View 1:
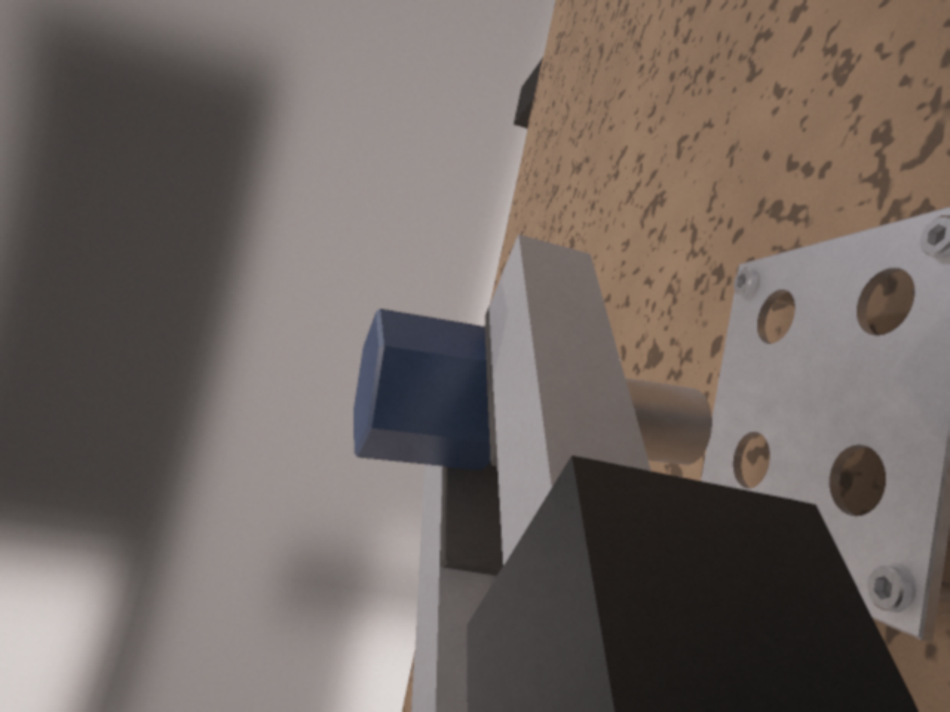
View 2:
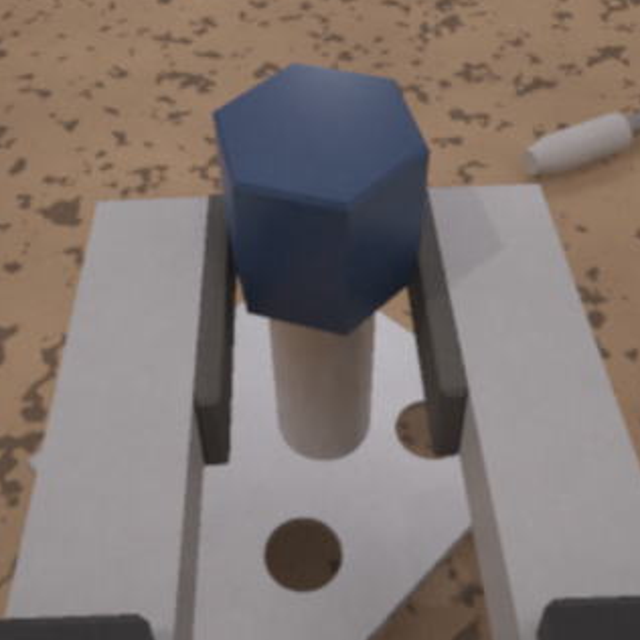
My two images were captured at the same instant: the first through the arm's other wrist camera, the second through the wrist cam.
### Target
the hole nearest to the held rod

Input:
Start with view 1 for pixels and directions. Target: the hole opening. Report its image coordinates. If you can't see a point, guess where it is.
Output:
(856, 480)

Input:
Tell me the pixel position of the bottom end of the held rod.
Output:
(687, 426)

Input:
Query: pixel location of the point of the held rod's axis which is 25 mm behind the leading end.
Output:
(538, 405)

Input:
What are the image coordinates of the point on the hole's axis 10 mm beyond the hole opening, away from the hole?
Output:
(805, 469)

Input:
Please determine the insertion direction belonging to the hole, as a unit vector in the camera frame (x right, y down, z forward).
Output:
[0.95, 0.22, 0.21]

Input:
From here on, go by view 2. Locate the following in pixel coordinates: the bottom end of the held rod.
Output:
(324, 418)

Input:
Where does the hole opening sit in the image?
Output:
(303, 553)

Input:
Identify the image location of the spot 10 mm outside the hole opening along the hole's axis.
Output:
(301, 519)

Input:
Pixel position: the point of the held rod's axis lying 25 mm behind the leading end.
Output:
(321, 299)

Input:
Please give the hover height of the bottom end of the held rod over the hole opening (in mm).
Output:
34.1

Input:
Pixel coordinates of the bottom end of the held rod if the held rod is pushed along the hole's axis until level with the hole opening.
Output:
(326, 552)

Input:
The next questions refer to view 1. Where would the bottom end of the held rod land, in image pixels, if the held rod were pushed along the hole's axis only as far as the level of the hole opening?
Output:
(870, 466)

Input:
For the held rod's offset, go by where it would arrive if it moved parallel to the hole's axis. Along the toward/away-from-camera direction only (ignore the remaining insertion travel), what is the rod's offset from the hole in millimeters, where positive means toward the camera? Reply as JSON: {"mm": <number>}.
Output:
{"mm": 2.3}

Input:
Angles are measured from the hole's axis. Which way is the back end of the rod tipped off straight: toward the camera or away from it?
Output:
The back end is tipped toward the camera.

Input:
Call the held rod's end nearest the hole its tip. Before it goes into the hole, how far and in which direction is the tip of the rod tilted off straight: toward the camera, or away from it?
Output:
4° away from the camera

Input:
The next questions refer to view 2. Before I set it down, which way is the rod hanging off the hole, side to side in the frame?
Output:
Right

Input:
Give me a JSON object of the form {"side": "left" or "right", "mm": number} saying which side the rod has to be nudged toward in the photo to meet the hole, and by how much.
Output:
{"side": "left", "mm": 3.6}
